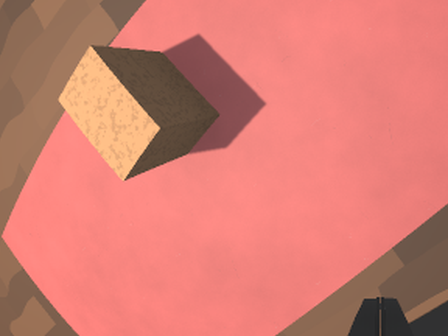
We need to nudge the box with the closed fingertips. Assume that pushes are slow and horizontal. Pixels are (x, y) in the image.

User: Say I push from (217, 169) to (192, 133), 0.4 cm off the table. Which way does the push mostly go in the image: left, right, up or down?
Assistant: up

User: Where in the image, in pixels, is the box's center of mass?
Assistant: (143, 106)

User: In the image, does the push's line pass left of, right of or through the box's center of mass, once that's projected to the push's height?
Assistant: Through it

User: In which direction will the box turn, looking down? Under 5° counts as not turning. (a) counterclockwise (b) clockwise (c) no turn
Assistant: c
